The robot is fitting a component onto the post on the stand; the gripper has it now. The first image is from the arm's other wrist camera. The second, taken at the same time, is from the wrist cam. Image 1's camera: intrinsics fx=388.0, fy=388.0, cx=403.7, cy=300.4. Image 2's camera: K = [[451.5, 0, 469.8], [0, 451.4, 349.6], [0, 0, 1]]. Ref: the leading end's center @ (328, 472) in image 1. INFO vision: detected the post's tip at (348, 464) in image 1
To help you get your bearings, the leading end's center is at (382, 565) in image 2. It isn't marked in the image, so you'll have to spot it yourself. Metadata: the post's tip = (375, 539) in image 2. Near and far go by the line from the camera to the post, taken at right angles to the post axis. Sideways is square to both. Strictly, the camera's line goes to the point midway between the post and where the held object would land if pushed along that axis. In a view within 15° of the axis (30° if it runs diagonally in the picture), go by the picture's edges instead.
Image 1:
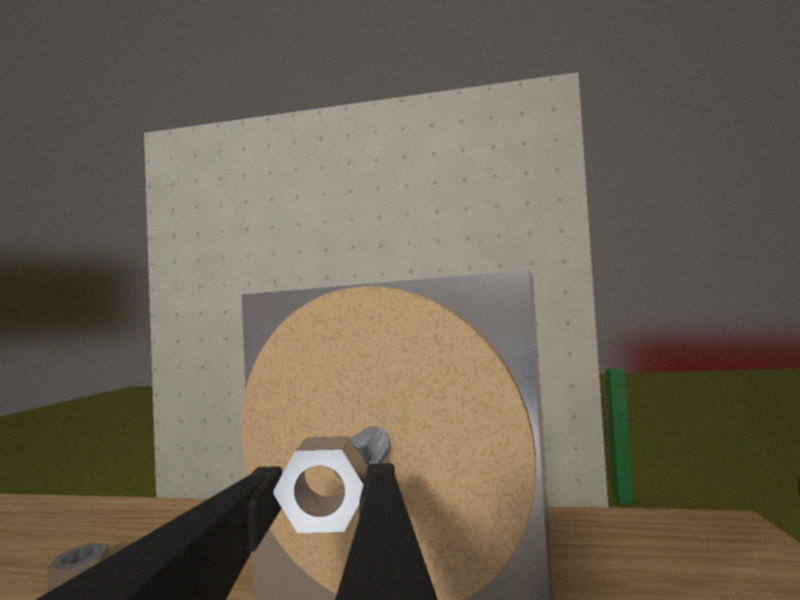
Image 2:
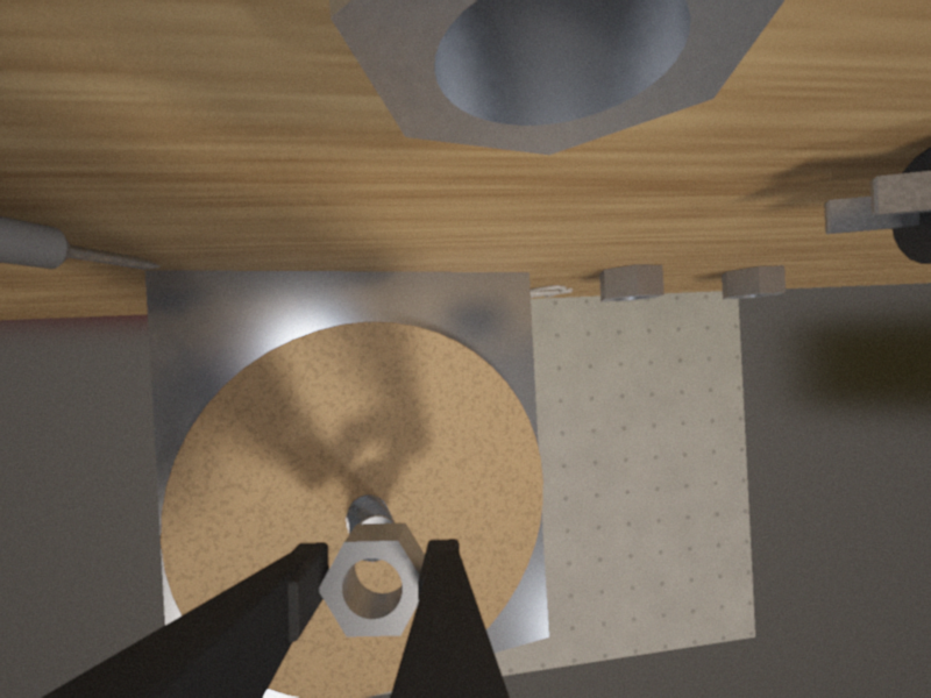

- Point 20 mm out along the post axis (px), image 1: (319, 487)
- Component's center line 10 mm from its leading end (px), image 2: (375, 582)
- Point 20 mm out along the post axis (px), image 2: (385, 565)
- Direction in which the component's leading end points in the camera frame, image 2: [0.01, 0.01, 1.00]
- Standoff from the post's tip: 14.2 mm
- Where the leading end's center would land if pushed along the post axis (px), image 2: (376, 546)
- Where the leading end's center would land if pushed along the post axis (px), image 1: (348, 457)

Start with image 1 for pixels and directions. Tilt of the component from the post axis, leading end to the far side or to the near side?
Far side

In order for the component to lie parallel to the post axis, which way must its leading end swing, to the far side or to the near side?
Near side

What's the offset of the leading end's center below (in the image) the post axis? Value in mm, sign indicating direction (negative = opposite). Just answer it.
-2.0

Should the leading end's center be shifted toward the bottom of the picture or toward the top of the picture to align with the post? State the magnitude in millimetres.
Down, 2.0 mm

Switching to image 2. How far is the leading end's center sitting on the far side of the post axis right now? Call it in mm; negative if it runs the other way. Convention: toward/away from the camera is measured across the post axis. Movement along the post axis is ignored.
2.5

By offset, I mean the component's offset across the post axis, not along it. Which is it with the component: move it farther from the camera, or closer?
Move it closer to the camera, 2.5 mm.
